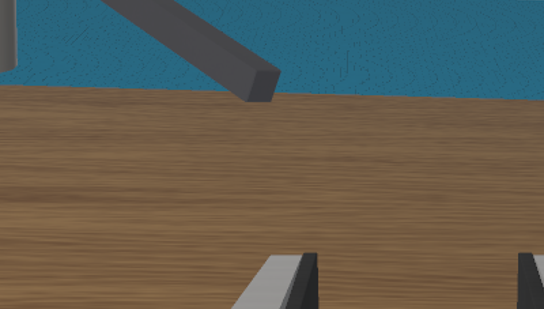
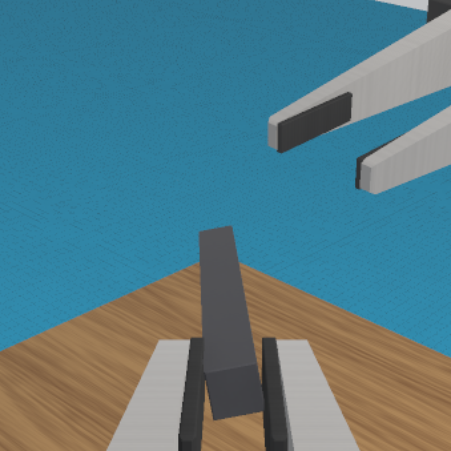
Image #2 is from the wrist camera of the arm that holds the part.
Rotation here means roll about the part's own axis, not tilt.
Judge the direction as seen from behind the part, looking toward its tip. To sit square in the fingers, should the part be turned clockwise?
yes
